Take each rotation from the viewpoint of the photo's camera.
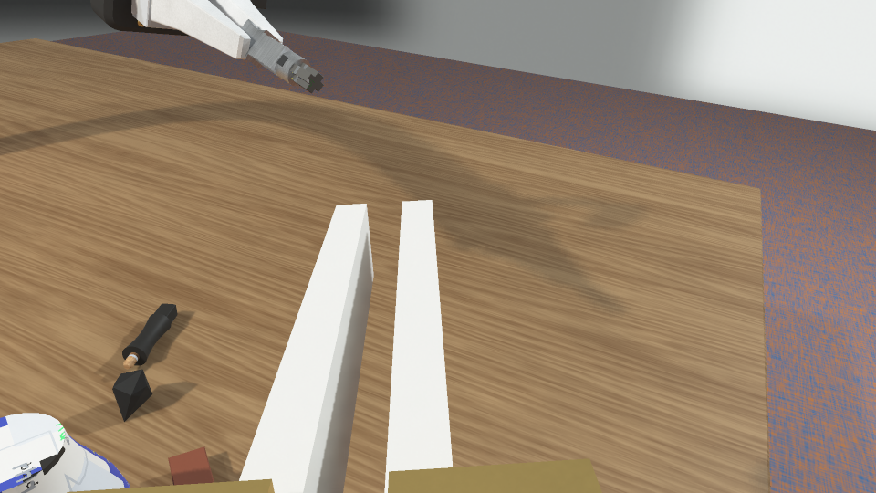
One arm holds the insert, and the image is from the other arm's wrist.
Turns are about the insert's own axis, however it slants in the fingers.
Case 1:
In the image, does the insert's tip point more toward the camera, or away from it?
Toward
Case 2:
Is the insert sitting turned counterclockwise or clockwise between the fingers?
Clockwise
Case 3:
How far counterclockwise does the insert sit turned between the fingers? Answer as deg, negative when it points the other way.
-32
